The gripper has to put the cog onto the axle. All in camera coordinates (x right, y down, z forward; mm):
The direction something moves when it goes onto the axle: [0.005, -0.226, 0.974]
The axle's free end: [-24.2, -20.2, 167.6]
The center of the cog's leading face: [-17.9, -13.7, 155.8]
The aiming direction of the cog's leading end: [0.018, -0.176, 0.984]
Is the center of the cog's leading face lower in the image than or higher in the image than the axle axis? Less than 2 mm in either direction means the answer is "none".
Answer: lower
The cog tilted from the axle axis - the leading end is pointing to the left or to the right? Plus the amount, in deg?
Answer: right, 1°
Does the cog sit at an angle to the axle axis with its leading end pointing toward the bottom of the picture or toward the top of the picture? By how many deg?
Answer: down, 3°
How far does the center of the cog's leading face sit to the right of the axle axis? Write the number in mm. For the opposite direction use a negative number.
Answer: 6
